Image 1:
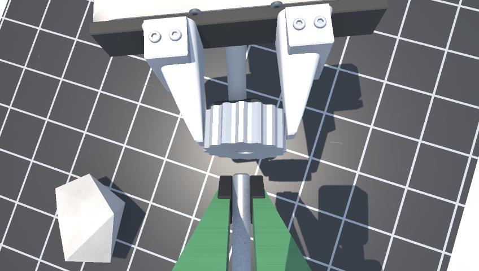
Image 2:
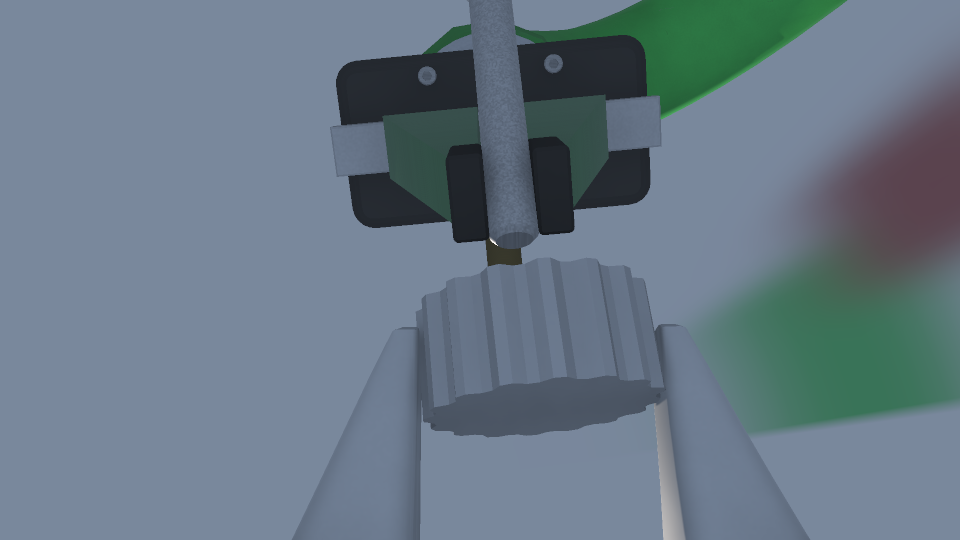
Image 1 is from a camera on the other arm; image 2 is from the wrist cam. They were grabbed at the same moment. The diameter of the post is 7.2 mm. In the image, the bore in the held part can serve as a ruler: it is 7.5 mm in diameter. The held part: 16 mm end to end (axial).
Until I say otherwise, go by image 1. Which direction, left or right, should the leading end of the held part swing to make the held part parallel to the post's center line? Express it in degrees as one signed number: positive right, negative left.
1.3
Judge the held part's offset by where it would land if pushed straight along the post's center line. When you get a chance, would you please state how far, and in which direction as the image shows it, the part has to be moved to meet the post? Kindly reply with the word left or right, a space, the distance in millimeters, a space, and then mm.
left 1.5 mm
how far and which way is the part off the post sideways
1.5 mm right
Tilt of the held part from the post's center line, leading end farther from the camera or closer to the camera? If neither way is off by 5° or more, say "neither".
neither
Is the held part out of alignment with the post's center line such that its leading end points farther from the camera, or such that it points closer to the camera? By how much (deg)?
0.8° farther
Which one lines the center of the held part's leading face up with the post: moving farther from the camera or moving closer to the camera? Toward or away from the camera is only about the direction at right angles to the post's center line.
Farther
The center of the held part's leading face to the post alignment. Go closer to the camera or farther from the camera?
Farther
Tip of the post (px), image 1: (241, 174)
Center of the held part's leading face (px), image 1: (244, 151)
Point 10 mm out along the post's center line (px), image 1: (241, 150)
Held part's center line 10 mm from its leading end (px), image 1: (245, 128)
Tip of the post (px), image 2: (514, 240)
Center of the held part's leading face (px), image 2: (530, 304)
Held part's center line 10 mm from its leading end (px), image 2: (538, 370)
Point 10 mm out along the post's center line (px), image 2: (521, 304)
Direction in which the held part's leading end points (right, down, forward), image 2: [-0.10, -0.91, 0.39]
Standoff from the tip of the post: 8.4 mm
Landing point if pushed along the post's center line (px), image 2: (524, 253)
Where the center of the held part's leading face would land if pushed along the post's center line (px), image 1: (244, 172)
